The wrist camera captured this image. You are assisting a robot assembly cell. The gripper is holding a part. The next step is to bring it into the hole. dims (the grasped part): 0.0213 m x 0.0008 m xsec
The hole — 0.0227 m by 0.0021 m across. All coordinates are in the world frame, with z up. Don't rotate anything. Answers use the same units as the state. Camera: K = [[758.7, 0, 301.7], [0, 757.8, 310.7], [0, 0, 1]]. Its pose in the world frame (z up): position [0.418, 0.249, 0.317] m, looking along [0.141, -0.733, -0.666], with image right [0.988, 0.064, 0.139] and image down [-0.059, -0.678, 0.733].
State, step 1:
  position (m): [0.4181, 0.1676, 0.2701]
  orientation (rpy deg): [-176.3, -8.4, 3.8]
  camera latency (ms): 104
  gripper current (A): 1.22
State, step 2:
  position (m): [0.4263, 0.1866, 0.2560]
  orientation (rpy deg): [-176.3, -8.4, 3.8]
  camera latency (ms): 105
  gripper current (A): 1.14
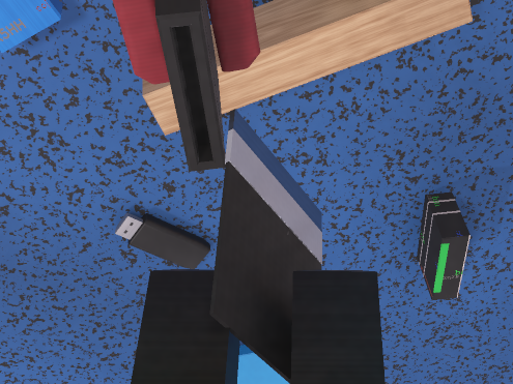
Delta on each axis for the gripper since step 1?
[0.0082, 0.0190, -0.0141]
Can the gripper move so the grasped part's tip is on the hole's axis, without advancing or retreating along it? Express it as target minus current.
[-0.0109, 0.0039, 0.0003]
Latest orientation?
[-176.3, -8.4, 3.8]
